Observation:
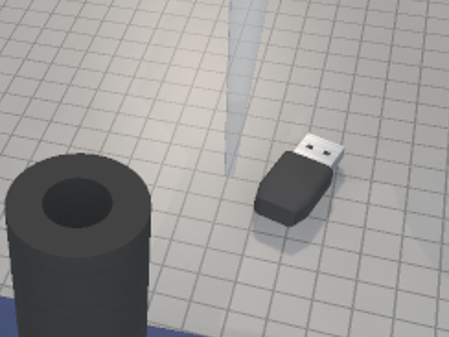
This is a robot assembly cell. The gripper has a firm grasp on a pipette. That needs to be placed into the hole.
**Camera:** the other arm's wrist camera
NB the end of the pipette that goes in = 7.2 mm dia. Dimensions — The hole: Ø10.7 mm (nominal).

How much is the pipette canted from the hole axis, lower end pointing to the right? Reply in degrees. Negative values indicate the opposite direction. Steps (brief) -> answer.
Lower end at (229, 174)
30 mm back along its center line: (247, 8)
If it were straight, that would be at (247, 8)
The difference has a component of 0.0 px to the left
At about 7.89 px/mm, that's 0.0 / 7.89 = 0.0 mm
Its tail end leans asin(0.0 / 30) = 0° that way
Answer: 0
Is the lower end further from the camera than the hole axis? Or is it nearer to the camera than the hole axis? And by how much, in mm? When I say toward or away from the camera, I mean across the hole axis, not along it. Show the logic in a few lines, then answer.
Lower end at (229, 174), hole at (77, 202)
Gap along the axis ≈ 0.1 mm
Pushed straight in, it lands at (229, 175)
Its miss has a component of 33.6 px further from the camera
Scale that way ≈ 4.62 px/mm
Offset = 33.6 / 4.62 = 7.3 mm
Answer: 7.3 mm further
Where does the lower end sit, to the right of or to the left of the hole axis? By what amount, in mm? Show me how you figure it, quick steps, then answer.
Lower end at (229, 174), hole at (77, 202)
Gap along the axis ≈ 0.1 mm
Pushed straight in, it lands at (229, 175)
Its miss has a component of 150.6 px to the right
Scale that way ≈ 6.7 px/mm
Offset = 150.6 / 6.7 = 22.5 mm
Answer: 22.5 mm right
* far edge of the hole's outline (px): (80, 178)
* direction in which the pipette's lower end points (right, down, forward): [0.09, 0.74, 0.67]
